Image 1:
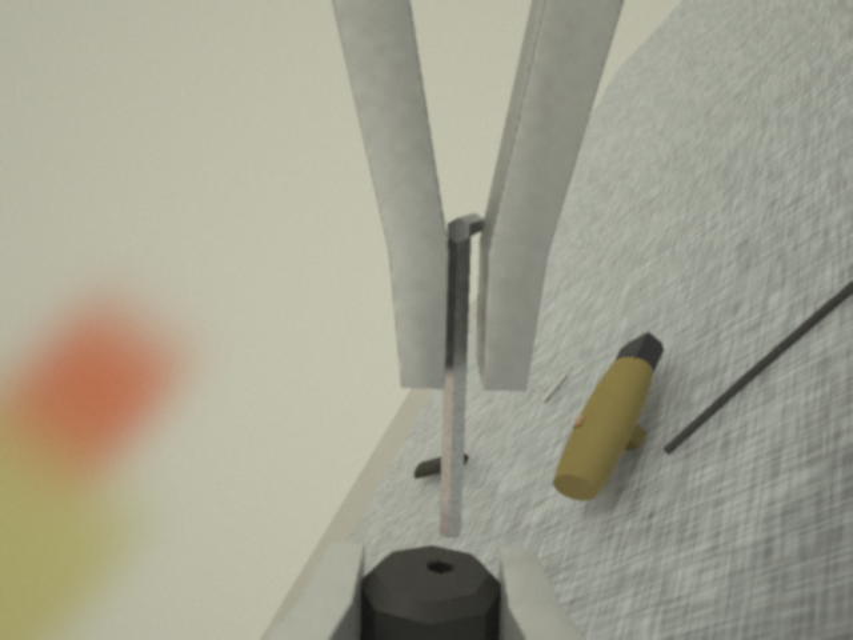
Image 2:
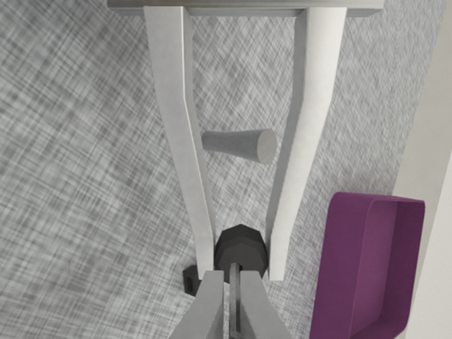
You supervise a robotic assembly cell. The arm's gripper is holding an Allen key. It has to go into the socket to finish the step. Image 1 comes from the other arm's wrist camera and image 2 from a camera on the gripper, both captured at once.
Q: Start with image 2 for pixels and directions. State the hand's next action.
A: Roll the Allen key 10° counterclockwise, as seen from its tail end. Move the Allen key 1.1 mm right and 4.8 mm away from the camera. Then slide it straight in.
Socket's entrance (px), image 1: (440, 565)
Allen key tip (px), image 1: (450, 533)
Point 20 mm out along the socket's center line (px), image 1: (444, 444)
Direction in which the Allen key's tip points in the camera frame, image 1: [-0.03, 0.98, 0.18]
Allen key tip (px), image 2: (234, 266)
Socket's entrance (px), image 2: (237, 269)
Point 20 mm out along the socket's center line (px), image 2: (238, 294)
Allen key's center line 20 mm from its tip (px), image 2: (234, 293)
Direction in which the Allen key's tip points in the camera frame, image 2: [0.01, -0.21, 0.98]
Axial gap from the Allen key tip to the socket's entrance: 7.8 mm
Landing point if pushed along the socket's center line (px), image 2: (234, 257)
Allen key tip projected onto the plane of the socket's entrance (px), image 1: (448, 581)
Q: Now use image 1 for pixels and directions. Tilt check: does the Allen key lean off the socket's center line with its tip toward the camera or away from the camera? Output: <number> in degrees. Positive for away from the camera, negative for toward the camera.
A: 0
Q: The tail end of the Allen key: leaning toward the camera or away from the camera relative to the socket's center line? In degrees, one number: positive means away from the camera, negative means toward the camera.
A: 0
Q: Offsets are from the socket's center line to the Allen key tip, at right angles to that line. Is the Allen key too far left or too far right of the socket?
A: right
